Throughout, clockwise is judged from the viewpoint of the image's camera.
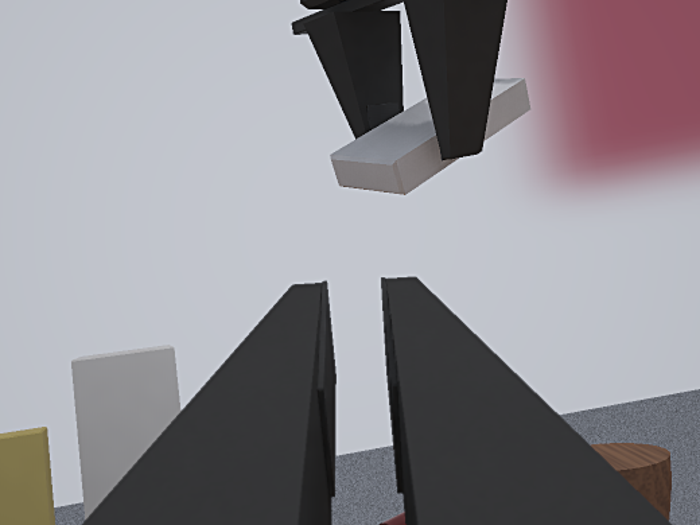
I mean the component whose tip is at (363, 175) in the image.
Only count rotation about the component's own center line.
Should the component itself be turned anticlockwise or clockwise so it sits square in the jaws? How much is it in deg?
8.8 deg anticlockwise
